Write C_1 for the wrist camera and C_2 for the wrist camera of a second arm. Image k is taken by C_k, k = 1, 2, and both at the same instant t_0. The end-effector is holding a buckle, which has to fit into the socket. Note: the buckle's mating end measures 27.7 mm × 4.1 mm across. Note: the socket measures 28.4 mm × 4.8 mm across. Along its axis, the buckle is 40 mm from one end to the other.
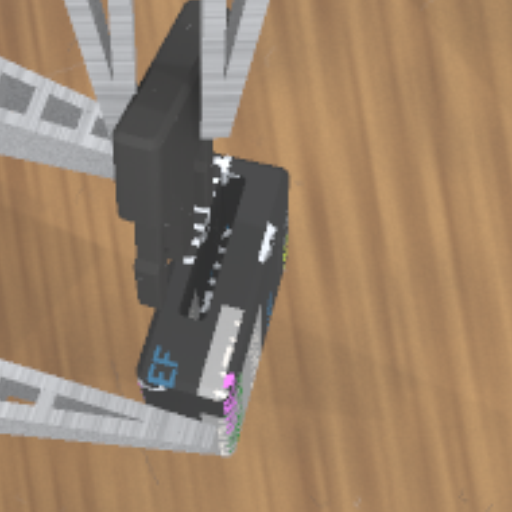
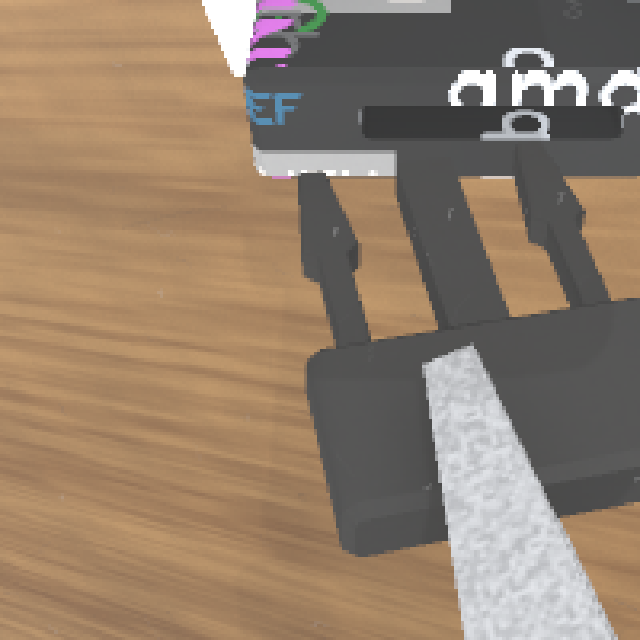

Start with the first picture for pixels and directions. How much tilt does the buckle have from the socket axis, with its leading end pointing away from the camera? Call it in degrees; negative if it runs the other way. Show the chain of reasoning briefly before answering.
Leading end at (176, 248)
30 mm back along its center line: (174, 116)
If it were straight, that would be at (161, 157)
The difference has a component of 42.7 px farther from the camera
At about 5.99 px/mm, that's 42.7 / 5.99 = 7.1 mm
Its rear end leans asin(7.1 / 30) = 14° that way, so its leading end points closer to the camera
Answer: -14

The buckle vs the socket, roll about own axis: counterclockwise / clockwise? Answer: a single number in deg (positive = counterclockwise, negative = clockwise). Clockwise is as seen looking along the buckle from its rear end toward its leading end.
-3

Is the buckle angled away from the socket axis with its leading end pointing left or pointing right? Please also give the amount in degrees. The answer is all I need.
left, 5 degrees

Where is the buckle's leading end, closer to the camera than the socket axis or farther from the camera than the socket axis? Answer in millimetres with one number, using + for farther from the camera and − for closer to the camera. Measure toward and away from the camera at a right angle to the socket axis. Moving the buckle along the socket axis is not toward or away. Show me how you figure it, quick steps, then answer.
The first picture: leading end at (176, 248), socket at (213, 243)
The second picture: leading end at (420, 171), socket at (492, 122)
Let g be the gap along the axis, d the offset away from the first picture's camera, and s the offset to the right in the first picture
s ≈ -6.2 mm
In the first picture it looks -0.2 mm out along the axis: 0.44 g + 0.9 d + 0.03 s = -0.2
In the second picture it looks 4.7 mm out along the axis: 0.67 g - 0.25 d + 0.69 s = 4.7
Solving: g = 11.3 mm, d = -5.6 mm
Answer: -5.6

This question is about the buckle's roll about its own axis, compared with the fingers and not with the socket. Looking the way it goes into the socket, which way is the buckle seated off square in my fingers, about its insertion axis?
Clockwise

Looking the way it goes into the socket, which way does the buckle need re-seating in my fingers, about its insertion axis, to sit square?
Counterclockwise
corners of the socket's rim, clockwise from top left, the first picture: (221, 171), (247, 177), (204, 321), (177, 314)
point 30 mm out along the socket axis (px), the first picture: (204, 158)
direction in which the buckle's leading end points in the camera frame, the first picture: [0.01, 0.68, 0.73]
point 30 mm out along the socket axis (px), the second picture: (498, 340)
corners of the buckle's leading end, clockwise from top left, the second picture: (297, 173), (541, 139), (537, 169), (298, 203)
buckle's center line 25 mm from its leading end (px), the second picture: (488, 361)
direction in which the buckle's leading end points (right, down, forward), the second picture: [-0.25, -0.64, 0.72]
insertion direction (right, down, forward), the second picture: [0.00, -0.67, 0.74]
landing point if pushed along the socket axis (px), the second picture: (422, 96)
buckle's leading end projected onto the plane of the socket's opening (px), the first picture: (181, 277)
